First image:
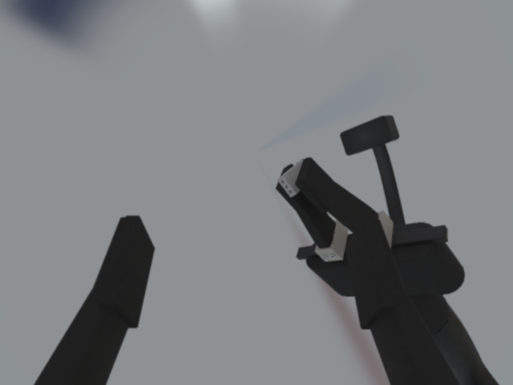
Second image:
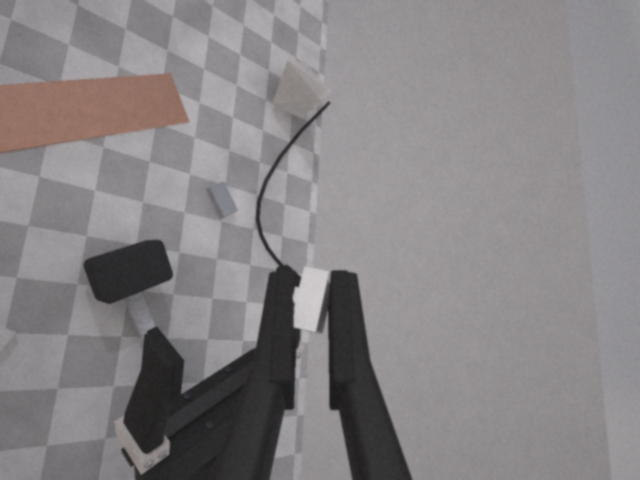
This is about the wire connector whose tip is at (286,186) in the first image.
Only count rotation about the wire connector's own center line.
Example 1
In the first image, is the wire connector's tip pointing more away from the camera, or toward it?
toward
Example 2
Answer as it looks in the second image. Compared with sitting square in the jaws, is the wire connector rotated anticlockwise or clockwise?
clockwise
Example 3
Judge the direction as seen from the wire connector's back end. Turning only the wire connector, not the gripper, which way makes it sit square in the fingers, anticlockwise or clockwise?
anticlockwise
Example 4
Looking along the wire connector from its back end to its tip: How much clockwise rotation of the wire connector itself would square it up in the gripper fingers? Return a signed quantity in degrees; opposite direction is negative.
-12.4
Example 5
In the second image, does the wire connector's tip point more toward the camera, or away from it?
away
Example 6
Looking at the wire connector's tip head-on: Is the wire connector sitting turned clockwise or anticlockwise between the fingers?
anticlockwise
